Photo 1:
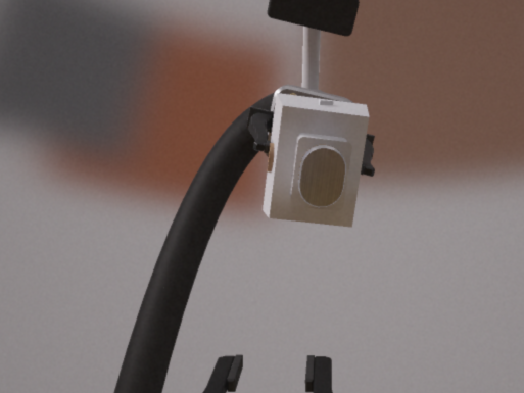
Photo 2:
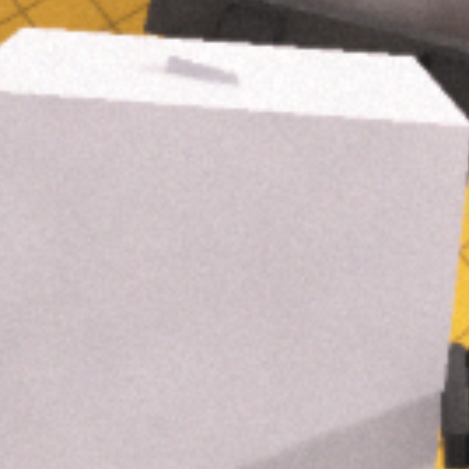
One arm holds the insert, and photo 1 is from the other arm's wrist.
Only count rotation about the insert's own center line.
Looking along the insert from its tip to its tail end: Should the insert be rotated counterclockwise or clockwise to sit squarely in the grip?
Clockwise
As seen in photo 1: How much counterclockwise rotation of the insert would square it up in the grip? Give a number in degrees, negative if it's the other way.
-6
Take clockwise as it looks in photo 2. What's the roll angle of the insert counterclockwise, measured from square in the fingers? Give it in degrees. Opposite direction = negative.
-6
